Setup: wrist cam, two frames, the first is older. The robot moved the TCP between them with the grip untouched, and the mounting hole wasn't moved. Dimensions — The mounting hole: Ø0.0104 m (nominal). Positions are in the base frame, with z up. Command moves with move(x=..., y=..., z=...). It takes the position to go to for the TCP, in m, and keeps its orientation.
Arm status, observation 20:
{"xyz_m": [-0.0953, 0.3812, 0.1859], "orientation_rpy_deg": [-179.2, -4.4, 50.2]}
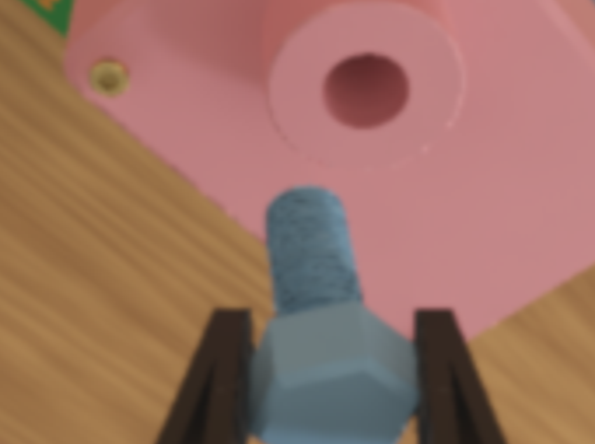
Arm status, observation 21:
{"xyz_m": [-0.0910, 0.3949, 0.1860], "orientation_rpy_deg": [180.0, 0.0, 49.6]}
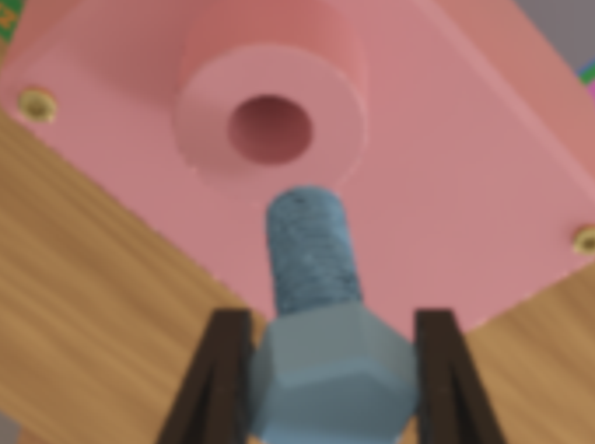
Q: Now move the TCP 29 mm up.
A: move(x=-0.0910, y=0.3949, z=0.2150)
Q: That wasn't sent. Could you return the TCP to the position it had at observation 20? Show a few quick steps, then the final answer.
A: Now at [-0.0910, 0.3949, 0.1860]
Move by [-0.0043, -0.0137, -0.0001]
x: -0.0910 - 0.0043 = -0.0953
y: 0.3949 - 0.0137 = 0.3812
z: 0.1860 - 0.0001 = 0.1859
=> move(x=-0.0953, y=0.3812, z=0.1859)
